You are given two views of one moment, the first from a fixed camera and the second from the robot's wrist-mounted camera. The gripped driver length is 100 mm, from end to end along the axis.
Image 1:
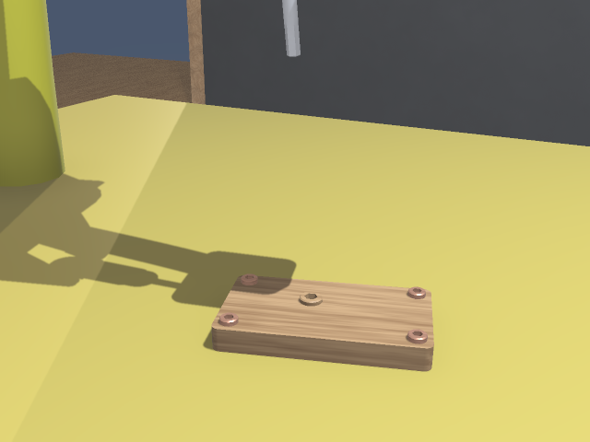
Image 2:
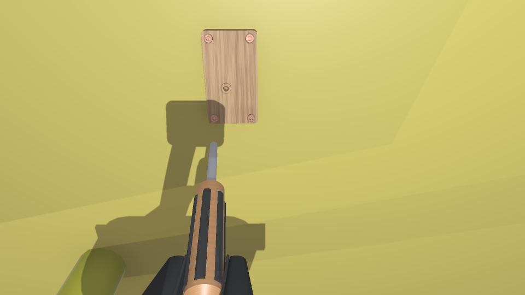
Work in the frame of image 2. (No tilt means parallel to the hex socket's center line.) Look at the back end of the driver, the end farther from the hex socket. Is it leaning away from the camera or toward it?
Away

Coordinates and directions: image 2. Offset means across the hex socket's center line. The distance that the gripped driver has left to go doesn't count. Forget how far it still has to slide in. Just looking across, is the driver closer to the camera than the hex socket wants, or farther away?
farther away

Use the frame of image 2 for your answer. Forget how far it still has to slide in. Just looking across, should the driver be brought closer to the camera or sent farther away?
closer

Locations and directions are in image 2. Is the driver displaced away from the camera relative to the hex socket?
Yes

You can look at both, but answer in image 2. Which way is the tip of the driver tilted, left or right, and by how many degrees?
Left, 5 degrees

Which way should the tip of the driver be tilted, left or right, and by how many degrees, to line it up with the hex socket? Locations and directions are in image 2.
Right, 5 degrees

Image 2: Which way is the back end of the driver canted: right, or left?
It's canted right.
